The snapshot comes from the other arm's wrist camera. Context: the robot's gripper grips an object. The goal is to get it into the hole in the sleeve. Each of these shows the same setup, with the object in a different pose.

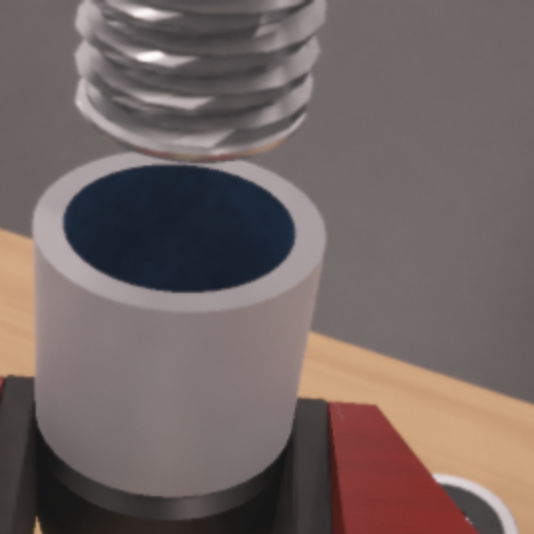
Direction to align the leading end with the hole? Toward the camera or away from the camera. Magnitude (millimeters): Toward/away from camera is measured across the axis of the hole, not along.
away, 0.1 mm

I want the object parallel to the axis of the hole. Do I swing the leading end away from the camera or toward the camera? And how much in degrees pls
0 degrees

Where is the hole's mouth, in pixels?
(179, 224)

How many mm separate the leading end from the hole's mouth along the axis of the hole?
6.8 mm

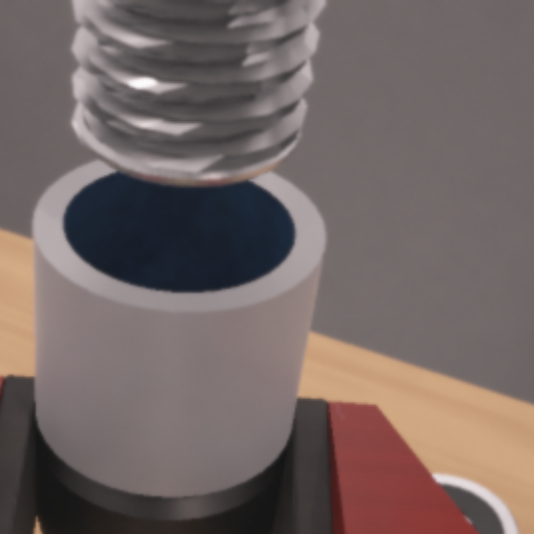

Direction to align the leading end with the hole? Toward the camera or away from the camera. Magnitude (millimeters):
0.0 mm

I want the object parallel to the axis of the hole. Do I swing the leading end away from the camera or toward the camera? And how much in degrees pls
0 degrees

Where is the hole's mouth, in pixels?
(179, 224)

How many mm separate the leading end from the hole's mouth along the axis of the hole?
5.4 mm

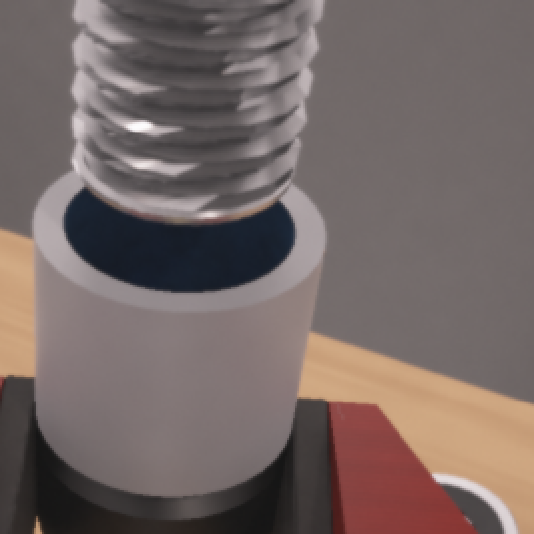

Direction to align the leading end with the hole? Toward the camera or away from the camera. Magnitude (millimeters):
0.0 mm

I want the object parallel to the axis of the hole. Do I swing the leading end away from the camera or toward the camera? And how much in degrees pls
0 degrees

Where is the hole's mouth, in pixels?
(179, 224)

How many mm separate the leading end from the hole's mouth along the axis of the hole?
3.3 mm

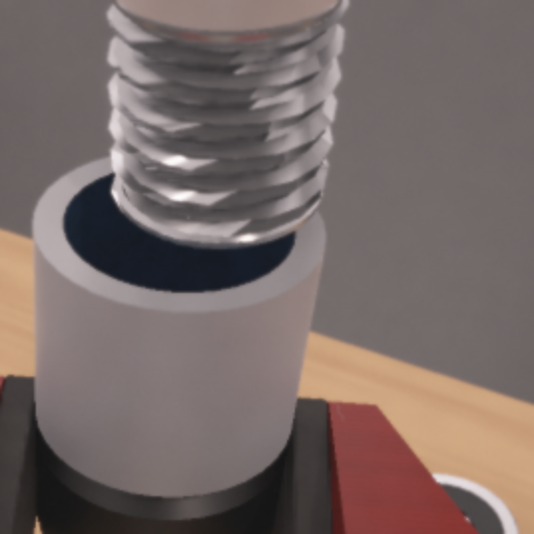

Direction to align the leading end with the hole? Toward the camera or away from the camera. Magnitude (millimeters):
toward, 2.7 mm

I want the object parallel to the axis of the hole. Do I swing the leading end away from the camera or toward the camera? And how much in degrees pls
toward, 1 degree

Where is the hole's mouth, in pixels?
(179, 224)

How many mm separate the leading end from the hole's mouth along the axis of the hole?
0.5 mm

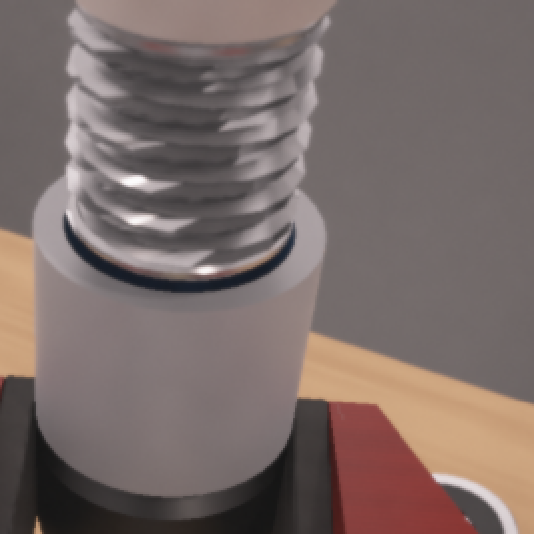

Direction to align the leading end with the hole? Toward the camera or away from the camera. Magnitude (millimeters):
away, 3.0 mm

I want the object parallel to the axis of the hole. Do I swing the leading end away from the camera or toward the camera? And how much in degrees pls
0 degrees

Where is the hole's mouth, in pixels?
(179, 224)

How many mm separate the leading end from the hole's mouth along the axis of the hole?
2.2 mm

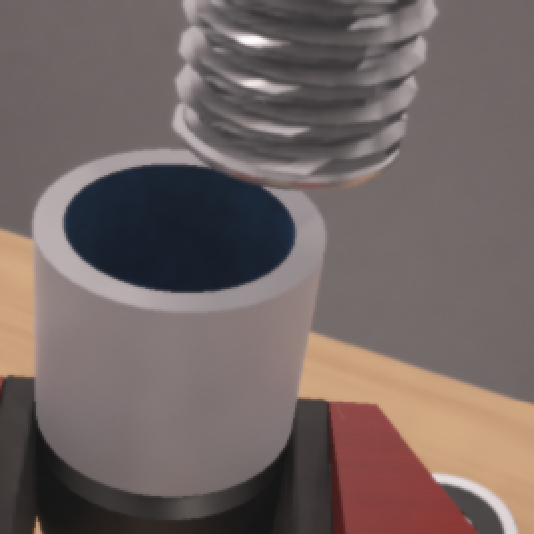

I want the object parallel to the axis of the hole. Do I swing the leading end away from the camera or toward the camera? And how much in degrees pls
away, 2 degrees

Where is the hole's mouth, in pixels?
(179, 224)

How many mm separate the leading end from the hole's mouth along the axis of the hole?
5.3 mm
